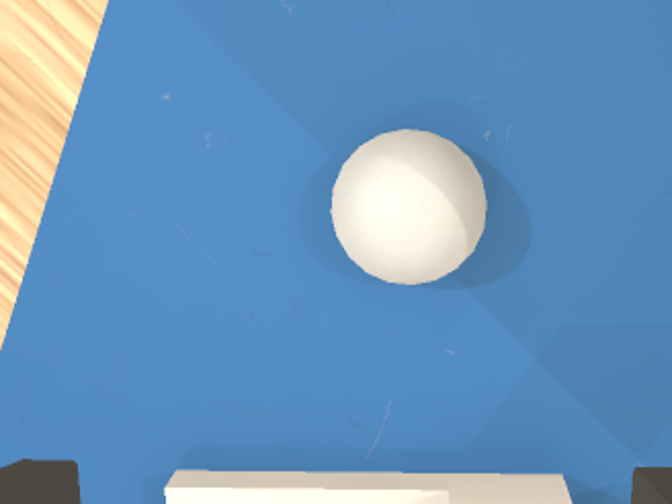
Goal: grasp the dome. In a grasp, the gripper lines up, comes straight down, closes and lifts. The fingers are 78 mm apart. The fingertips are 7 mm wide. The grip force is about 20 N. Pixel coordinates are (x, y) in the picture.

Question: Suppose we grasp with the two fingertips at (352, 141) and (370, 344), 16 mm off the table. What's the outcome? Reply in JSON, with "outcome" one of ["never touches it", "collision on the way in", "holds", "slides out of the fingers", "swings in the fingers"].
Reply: {"outcome": "slides out of the fingers"}
